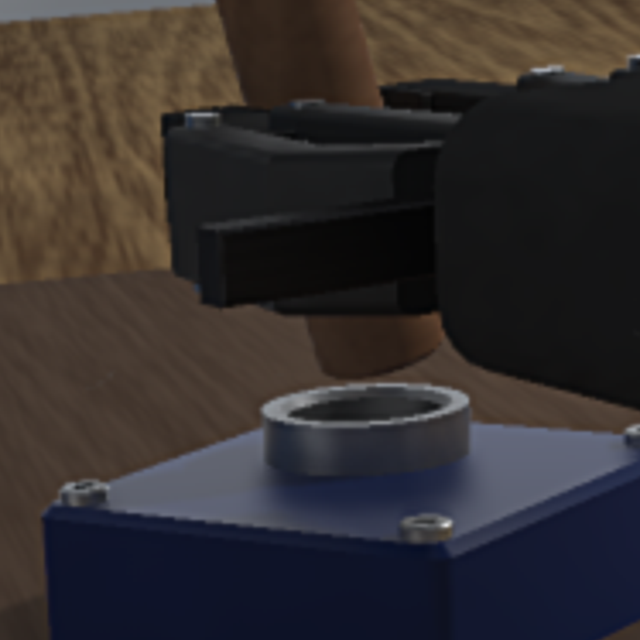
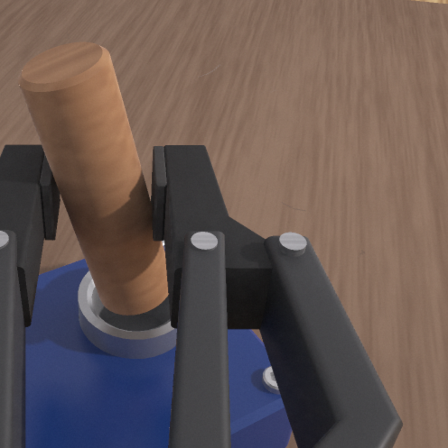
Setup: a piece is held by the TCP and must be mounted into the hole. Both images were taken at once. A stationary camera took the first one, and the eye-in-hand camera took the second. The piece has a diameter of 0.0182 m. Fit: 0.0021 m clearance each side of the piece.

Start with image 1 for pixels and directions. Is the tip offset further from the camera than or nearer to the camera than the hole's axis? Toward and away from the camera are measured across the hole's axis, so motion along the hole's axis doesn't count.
Nearer

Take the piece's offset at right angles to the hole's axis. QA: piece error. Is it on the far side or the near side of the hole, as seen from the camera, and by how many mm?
Near side, 5 mm

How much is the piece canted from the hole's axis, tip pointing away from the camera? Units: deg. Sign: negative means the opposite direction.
6.5

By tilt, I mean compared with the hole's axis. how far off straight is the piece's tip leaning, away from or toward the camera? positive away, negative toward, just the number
+6.5°
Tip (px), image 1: (383,358)
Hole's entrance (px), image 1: (364,404)
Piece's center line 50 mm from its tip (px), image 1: (291,23)
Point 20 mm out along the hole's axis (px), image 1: (359,267)
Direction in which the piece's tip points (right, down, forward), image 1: [0.32, 0.90, 0.31]
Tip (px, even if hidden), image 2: (136,289)
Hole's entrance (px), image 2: (134,294)
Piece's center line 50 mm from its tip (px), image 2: (80,117)
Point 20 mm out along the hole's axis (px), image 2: (136,235)
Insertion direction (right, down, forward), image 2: [0.01, 0.81, 0.59]
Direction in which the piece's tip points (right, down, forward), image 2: [0.25, 0.79, 0.56]
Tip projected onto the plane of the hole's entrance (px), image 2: (135,310)
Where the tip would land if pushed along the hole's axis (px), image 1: (385,410)
